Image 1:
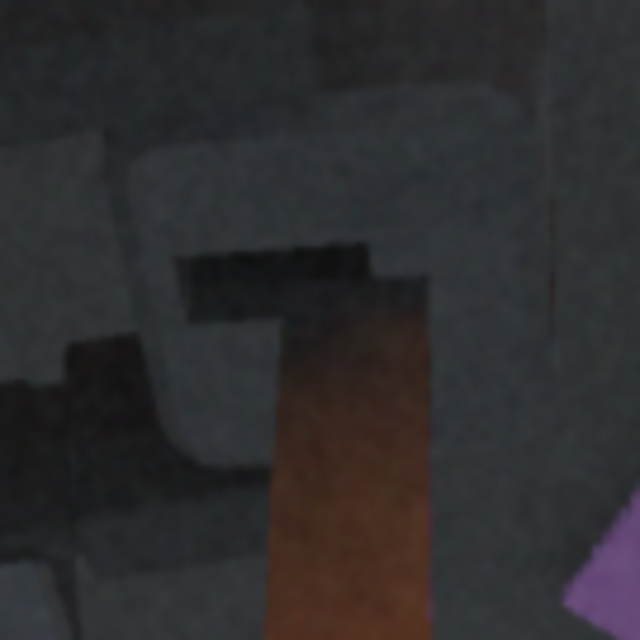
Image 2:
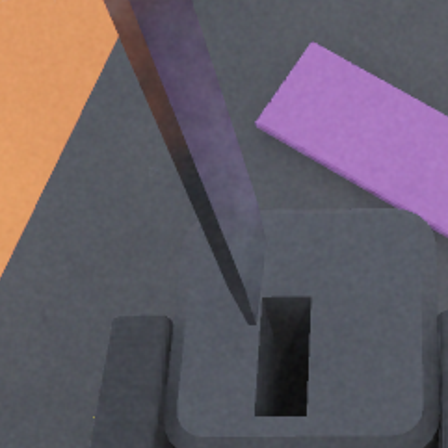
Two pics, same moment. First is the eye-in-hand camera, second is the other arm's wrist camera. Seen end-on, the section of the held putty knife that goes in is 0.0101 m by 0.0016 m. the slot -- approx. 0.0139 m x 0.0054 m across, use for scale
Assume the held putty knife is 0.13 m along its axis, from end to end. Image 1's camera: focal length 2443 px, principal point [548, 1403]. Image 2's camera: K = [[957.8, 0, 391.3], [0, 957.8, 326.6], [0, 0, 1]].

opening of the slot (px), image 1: [276, 284]
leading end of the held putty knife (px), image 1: [356, 284]
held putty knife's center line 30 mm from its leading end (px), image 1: [350, 557]
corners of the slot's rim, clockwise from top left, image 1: [172, 256], [367, 242], [377, 311], [187, 325]
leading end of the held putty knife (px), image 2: [257, 283]
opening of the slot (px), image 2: [283, 354]
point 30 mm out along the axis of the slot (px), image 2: [237, 194]
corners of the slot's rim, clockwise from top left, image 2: [261, 297], [311, 296], [306, 416], [254, 416]
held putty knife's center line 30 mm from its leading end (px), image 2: [185, 90]
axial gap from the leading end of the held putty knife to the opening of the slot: 4 mm
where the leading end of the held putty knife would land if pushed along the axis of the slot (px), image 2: [263, 302]
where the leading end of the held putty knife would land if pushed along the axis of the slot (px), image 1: [358, 245]
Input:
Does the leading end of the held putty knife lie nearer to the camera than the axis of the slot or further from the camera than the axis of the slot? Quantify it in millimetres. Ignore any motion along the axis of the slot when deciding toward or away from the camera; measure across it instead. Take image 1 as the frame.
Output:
nearer, 4 mm
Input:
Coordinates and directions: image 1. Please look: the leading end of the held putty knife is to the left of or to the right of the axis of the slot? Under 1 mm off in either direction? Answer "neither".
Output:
right
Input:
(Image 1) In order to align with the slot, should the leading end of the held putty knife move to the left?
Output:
yes
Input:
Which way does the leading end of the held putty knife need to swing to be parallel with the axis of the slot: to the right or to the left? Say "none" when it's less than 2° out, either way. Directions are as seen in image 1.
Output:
none
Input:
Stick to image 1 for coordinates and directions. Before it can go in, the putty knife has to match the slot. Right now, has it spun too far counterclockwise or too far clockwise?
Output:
clockwise
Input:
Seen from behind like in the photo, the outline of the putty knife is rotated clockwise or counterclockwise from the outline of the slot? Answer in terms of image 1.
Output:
clockwise
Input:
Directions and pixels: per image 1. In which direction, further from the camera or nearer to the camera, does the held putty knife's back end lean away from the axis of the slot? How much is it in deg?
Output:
nearer, 2.5°
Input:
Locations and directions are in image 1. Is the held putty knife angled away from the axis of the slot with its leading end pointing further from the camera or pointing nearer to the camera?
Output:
further
